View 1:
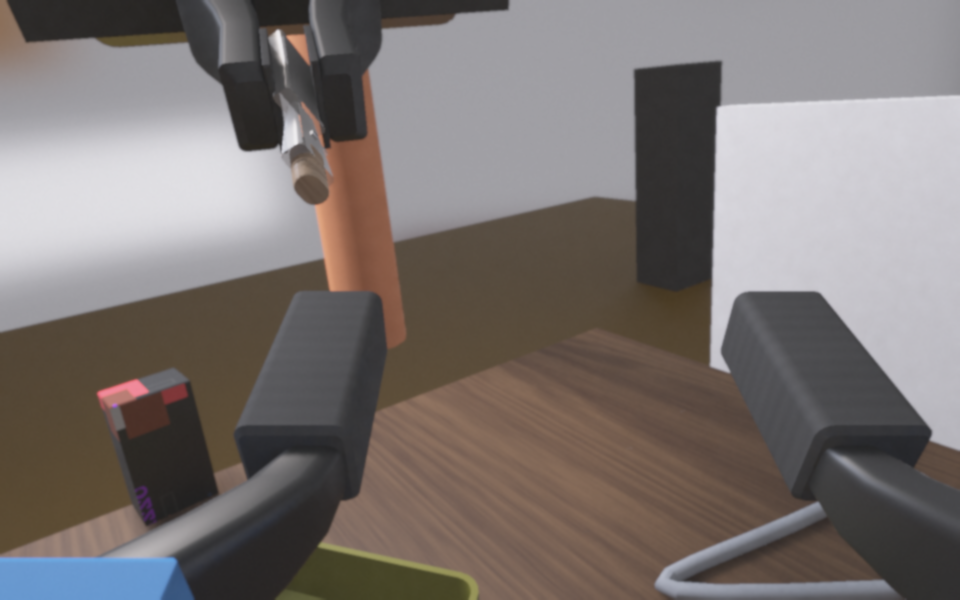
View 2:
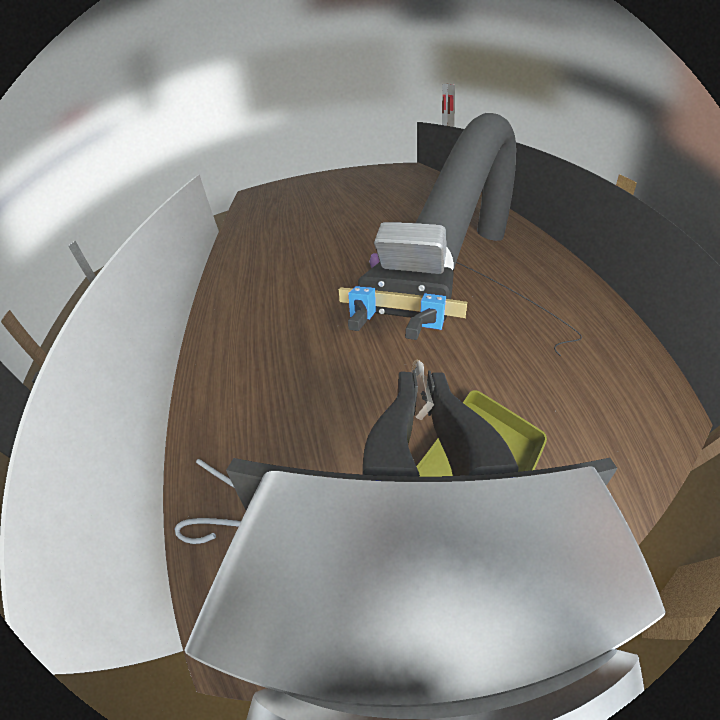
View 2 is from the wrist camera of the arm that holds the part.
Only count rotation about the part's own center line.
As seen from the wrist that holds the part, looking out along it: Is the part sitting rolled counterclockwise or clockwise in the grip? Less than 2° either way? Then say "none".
Clockwise

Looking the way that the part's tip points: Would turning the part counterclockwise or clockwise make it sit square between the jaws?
Counterclockwise

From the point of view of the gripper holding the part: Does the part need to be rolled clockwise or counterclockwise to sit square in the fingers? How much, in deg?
Counterclockwise, 29.1°

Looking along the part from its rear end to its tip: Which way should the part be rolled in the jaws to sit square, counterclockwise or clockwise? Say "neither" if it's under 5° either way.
Counterclockwise
